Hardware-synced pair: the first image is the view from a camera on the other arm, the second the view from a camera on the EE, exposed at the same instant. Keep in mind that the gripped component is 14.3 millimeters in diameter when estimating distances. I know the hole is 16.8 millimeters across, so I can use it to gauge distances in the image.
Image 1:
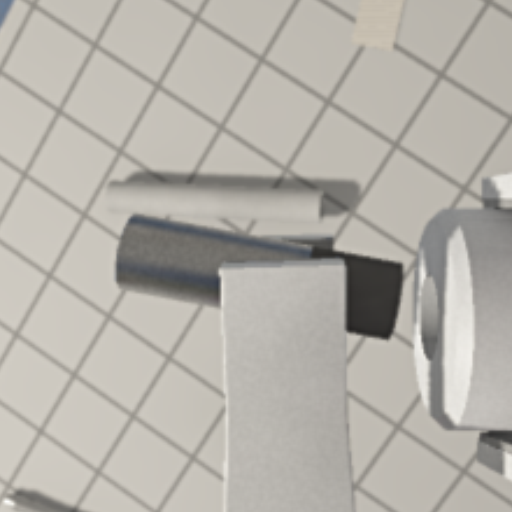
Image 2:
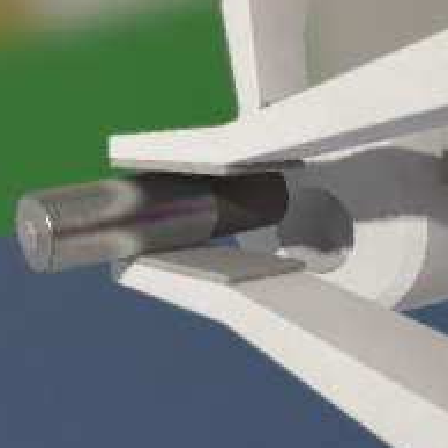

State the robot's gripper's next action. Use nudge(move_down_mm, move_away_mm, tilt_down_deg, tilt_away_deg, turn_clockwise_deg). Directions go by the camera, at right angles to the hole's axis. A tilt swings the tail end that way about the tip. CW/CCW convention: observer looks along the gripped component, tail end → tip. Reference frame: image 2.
nudge(8.7, -3.6, -4, -10, 0)
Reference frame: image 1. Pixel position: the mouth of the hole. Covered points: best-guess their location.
[428, 317]
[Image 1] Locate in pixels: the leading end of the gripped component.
[396, 301]
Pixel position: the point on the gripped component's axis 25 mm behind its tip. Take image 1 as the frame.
[261, 276]
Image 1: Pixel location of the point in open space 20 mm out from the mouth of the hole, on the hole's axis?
[325, 316]
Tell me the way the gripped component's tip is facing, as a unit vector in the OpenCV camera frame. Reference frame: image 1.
[0.98, 0.18, -0.03]
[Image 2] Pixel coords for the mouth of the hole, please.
[313, 229]
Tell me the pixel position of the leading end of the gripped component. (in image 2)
[262, 189]
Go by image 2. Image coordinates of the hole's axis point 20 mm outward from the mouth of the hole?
[241, 239]
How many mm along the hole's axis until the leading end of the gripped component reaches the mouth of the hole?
7.7 mm
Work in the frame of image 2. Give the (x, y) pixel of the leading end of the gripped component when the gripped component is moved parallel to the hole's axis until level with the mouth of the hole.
[288, 187]
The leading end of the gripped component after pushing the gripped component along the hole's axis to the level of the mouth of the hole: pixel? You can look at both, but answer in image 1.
[439, 302]
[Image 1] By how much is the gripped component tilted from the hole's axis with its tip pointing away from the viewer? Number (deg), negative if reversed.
-3
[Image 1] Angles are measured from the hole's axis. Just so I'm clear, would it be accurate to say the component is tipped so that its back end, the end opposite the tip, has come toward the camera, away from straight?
No
